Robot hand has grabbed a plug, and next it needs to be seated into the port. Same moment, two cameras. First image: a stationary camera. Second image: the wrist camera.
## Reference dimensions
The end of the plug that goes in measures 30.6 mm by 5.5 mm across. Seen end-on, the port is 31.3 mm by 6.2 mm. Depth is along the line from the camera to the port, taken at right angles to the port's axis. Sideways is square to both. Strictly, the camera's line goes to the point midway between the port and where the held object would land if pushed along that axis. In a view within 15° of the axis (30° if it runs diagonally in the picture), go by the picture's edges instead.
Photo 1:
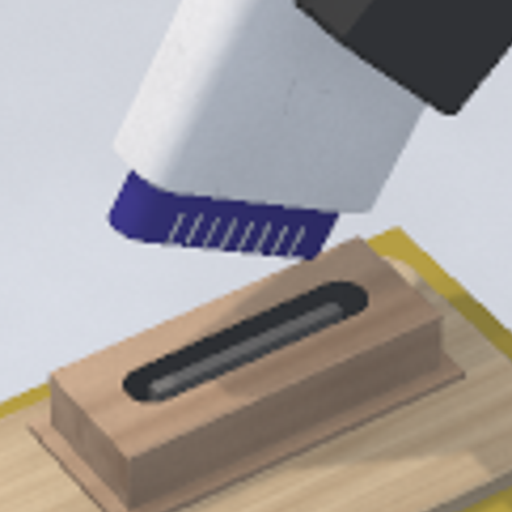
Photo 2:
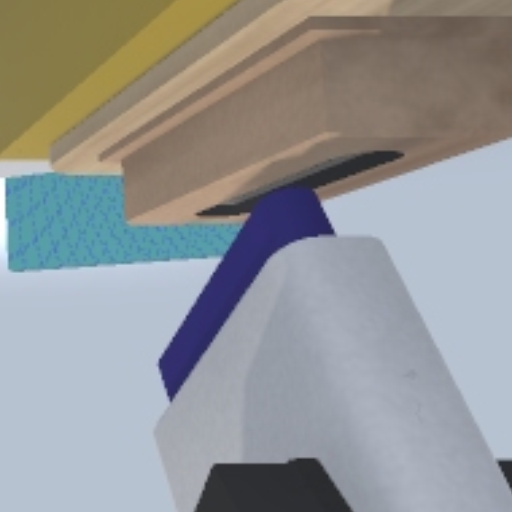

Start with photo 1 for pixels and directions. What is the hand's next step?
Swing the plug's tail end 25.1 degrees to the left and 18.0 degrees nearer to the camera, pivoting on its leading end. Move the plug 4 mm to the right and 5 mm nearer to the camera. Then slide it straight in.
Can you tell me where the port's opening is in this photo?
(247, 341)
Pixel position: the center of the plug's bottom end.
(214, 238)
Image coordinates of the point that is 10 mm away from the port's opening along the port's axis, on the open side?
(248, 271)
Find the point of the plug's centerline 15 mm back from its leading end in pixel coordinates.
(274, 119)
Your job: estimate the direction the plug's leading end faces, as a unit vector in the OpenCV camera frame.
[-0.40, 0.79, 0.46]
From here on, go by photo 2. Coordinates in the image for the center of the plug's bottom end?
(228, 288)
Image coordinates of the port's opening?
(285, 189)
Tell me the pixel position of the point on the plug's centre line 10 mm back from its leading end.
(261, 373)
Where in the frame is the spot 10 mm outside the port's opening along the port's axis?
(292, 287)
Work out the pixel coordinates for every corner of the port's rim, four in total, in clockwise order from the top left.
(186, 216), (348, 152), (418, 151), (239, 216)
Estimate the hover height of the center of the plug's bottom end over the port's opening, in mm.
10
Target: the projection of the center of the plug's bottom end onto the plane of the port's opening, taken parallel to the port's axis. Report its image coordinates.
(222, 189)
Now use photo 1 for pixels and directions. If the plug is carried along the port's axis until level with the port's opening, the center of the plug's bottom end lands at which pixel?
(213, 308)
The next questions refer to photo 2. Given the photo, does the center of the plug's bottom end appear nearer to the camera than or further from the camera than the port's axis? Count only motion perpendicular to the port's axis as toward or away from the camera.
nearer
